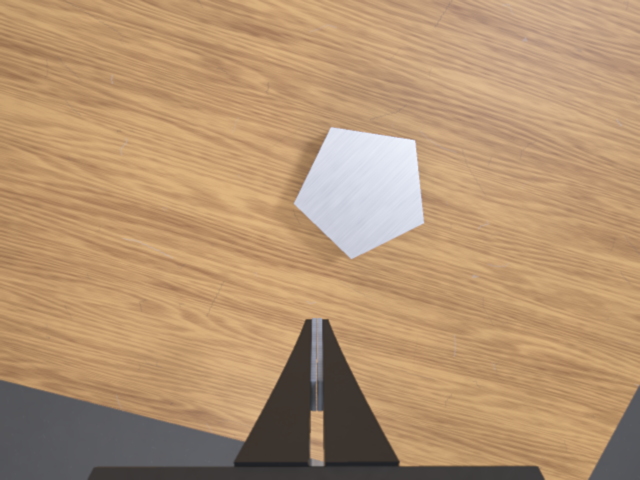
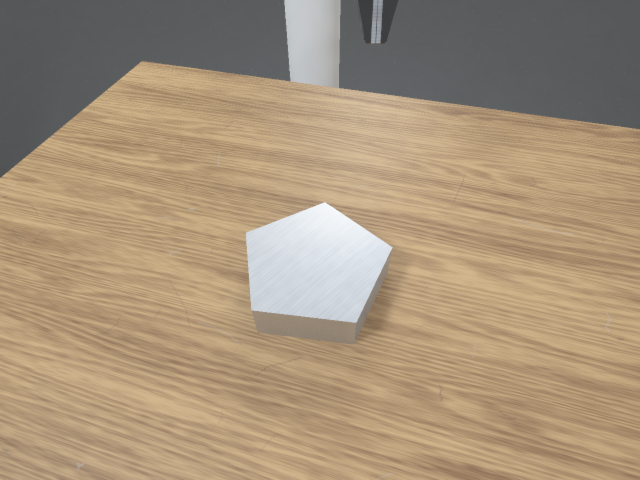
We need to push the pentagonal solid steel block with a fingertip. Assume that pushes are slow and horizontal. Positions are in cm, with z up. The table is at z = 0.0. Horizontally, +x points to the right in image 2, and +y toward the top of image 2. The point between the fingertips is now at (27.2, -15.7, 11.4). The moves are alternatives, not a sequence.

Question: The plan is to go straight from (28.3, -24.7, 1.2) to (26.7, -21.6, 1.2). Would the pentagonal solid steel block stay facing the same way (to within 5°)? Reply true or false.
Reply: false

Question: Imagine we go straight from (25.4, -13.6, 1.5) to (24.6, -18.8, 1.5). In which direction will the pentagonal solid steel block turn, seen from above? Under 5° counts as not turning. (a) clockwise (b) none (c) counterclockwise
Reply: b

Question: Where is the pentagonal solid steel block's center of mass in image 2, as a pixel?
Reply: (314, 271)

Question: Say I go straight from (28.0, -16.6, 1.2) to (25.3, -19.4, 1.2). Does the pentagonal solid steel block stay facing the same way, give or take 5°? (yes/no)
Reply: yes

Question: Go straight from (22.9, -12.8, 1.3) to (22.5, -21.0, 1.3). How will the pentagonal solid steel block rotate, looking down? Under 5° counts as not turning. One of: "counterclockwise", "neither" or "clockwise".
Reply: counterclockwise

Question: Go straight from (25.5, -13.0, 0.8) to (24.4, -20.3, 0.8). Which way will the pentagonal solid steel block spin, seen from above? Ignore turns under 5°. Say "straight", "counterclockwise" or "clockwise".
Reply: straight
